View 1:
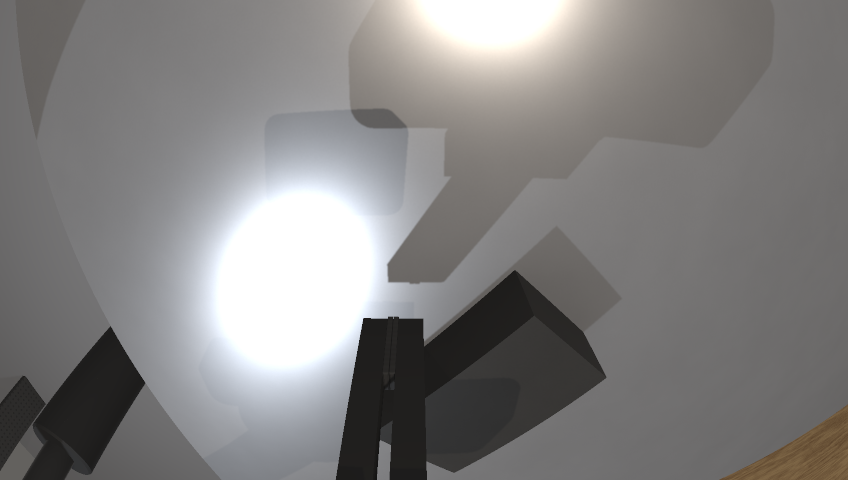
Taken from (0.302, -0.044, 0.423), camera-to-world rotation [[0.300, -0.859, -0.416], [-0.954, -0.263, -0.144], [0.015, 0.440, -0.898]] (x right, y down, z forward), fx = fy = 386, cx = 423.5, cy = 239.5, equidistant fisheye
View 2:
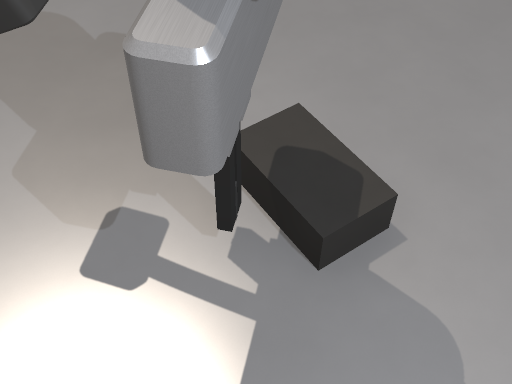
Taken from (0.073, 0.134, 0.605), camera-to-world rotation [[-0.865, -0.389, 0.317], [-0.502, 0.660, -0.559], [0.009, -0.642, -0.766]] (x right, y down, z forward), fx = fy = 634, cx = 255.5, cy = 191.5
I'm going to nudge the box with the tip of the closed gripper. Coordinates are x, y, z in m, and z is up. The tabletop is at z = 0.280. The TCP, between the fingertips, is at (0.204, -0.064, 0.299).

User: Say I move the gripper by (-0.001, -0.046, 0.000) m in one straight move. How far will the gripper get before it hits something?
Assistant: About 0.019 m
